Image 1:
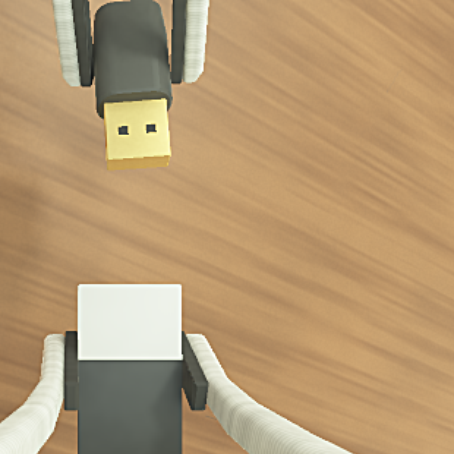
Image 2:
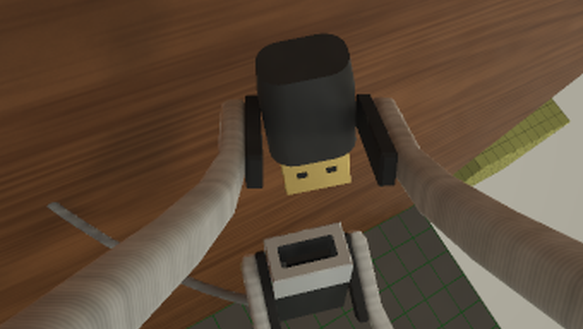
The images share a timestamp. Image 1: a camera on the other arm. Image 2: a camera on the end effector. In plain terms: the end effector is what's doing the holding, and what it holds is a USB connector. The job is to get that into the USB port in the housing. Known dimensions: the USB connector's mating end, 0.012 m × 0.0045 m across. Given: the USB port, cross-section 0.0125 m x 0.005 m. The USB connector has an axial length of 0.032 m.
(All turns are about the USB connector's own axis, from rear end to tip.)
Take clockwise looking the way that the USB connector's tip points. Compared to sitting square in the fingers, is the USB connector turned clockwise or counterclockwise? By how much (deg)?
counterclockwise, 7 degrees
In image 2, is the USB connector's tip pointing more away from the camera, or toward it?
away
